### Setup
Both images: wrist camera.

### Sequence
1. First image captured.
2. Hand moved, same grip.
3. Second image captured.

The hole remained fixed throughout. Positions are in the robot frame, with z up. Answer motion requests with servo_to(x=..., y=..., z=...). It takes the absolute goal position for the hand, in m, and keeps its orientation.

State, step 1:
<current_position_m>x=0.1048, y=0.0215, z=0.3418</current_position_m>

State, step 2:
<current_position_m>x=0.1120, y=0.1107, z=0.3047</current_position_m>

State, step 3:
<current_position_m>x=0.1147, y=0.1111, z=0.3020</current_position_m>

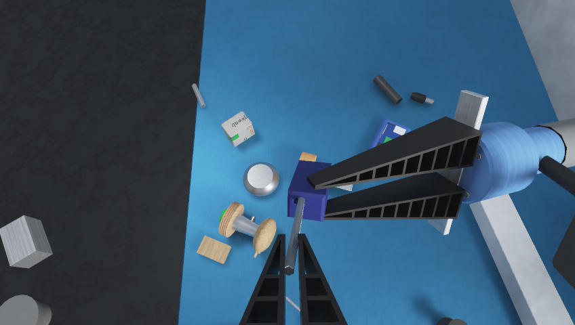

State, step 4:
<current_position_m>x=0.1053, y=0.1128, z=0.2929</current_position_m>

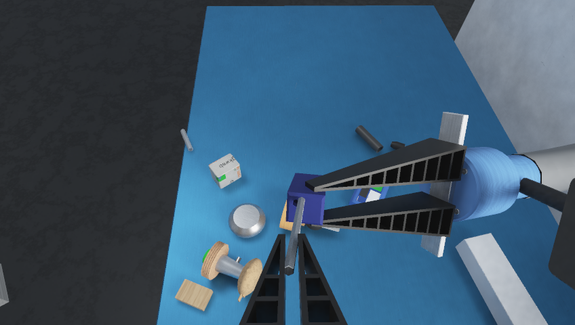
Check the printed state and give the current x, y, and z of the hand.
x=0.1053, y=0.1128, z=0.2929
